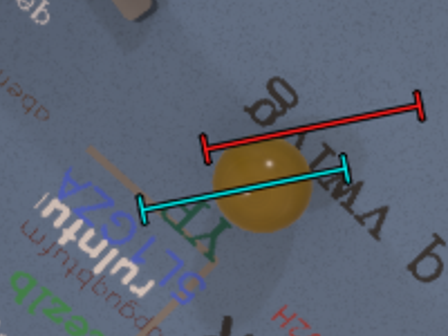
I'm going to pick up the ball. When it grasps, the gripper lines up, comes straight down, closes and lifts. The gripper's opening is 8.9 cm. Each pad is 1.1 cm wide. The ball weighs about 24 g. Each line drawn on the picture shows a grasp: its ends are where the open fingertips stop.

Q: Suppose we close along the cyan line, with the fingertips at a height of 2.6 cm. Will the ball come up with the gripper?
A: Yes.
